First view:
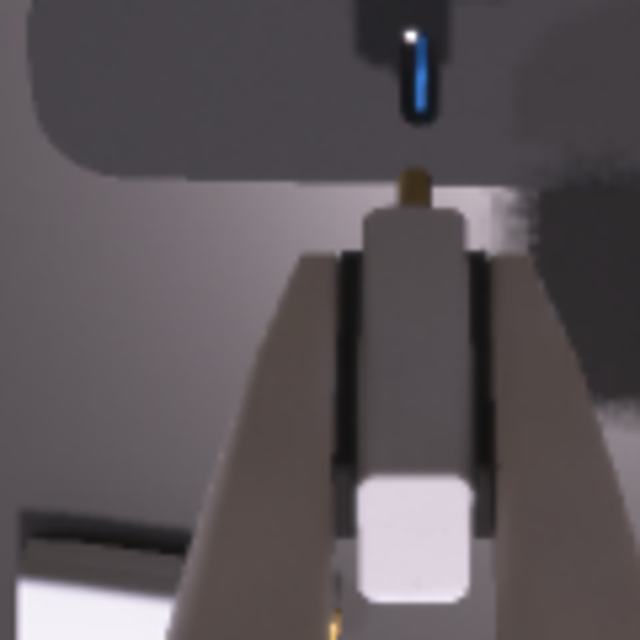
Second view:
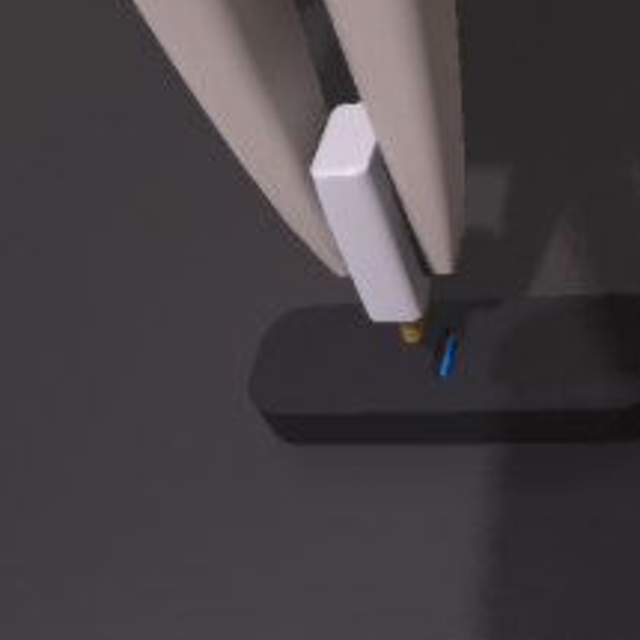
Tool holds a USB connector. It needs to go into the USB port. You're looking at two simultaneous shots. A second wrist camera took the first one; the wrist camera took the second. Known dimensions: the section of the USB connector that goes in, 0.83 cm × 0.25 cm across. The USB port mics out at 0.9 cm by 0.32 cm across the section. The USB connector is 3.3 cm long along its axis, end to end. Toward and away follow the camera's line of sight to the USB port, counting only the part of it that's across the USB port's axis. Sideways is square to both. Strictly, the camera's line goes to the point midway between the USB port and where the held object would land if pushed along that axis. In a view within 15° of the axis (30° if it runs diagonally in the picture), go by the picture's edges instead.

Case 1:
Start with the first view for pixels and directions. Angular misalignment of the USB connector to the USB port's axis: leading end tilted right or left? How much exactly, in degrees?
2° left
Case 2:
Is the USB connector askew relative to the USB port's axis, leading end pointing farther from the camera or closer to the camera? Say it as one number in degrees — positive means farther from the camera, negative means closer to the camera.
-1
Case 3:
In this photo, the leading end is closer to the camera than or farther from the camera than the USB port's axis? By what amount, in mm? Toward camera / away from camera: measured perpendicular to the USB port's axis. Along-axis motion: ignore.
3.6 mm farther
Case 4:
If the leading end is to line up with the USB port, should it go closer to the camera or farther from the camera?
closer
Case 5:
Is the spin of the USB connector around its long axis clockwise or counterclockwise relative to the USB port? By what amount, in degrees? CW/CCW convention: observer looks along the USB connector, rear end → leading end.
0°
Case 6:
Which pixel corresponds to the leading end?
(414,209)
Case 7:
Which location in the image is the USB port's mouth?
(420,79)
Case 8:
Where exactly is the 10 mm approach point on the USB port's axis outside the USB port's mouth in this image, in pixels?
(414,153)
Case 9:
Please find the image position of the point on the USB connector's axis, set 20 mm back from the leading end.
(414,397)
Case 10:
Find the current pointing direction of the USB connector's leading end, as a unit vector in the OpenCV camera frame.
[0.01, -0.63, 0.78]
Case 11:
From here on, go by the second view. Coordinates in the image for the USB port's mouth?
(445,352)
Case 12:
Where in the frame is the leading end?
(417,318)
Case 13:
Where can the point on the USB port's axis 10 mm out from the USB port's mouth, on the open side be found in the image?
(426,307)
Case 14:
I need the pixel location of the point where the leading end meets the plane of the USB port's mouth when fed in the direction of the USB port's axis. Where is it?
(441,372)
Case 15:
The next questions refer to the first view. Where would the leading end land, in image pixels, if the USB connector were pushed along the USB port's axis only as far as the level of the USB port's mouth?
(421,117)
